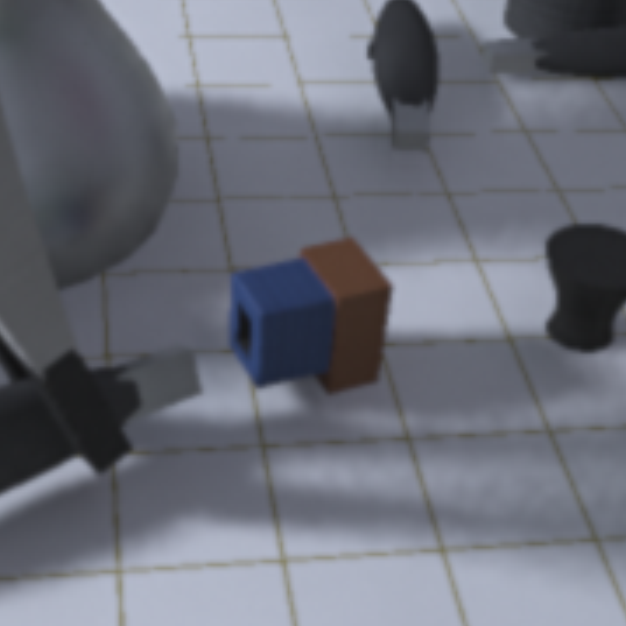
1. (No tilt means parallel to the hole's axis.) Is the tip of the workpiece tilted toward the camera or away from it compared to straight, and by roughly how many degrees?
Away from the camera, 9°
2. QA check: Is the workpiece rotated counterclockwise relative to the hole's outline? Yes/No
Yes
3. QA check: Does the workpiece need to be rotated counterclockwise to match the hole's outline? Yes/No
No
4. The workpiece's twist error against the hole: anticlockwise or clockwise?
The twist error is anticlockwise.
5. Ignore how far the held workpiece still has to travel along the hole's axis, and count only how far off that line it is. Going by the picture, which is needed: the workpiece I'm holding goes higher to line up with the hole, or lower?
higher
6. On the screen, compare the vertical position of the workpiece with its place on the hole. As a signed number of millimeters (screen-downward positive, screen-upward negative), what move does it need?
-4.0 mm
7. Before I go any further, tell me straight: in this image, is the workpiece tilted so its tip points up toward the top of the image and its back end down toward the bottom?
Yes
